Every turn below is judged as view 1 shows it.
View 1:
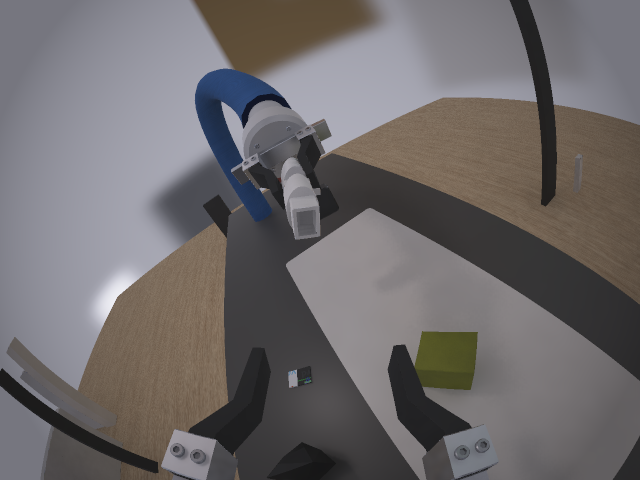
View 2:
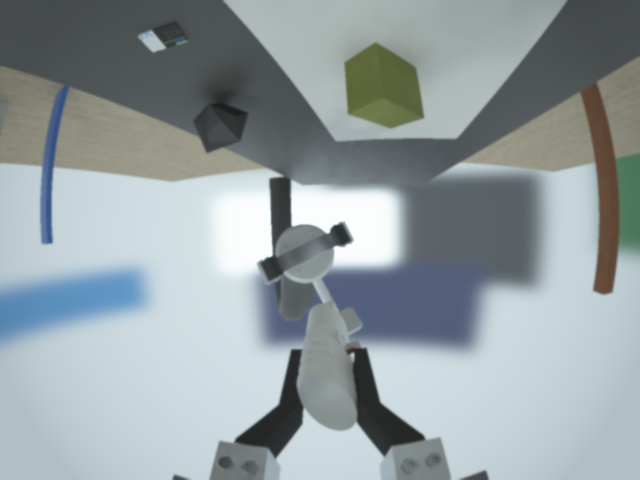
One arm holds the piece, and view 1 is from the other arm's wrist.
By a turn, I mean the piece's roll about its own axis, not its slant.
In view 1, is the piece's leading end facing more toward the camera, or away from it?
toward
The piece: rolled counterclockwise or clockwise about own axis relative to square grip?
clockwise
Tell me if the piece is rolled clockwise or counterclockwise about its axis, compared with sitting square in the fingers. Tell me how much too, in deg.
clockwise, 23°
